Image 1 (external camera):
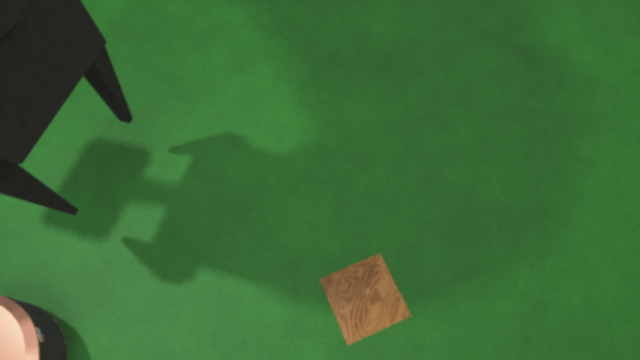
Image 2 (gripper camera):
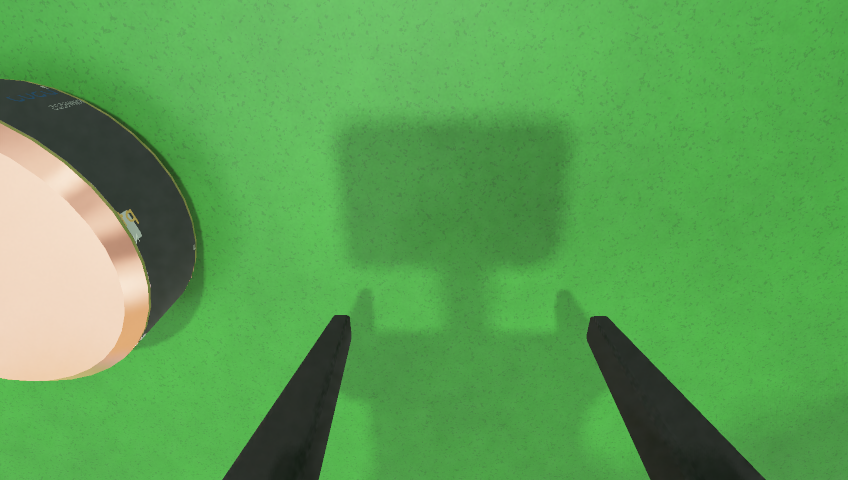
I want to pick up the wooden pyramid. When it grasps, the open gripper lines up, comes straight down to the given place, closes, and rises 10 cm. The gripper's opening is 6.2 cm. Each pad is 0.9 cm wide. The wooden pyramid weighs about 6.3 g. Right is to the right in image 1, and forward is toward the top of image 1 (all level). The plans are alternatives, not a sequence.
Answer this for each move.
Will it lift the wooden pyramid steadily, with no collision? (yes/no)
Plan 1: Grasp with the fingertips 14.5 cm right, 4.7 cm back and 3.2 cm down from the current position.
no
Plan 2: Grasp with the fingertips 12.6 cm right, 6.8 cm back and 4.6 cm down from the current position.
no
